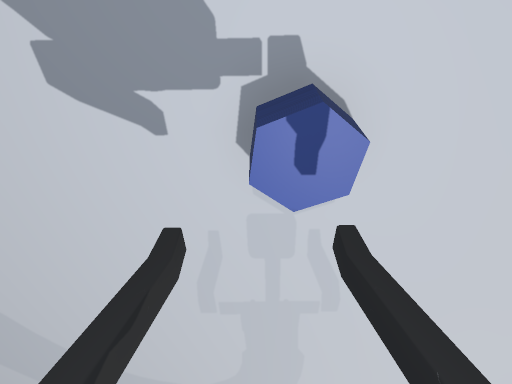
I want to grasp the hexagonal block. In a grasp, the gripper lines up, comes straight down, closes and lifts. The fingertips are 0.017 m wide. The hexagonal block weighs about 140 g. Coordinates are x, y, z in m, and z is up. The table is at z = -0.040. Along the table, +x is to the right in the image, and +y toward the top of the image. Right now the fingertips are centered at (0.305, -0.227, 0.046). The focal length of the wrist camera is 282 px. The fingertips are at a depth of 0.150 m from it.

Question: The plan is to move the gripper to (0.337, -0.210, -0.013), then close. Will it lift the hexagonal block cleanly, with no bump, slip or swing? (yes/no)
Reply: yes

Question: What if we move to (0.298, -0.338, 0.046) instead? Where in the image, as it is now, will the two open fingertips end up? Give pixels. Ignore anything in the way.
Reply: (195, 342) and (300, 341)

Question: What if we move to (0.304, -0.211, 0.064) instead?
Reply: (167, 243) and (345, 240)

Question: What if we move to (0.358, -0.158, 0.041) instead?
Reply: (290, 108) and (489, 105)

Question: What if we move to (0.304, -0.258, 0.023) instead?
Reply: (196, 247) and (317, 245)
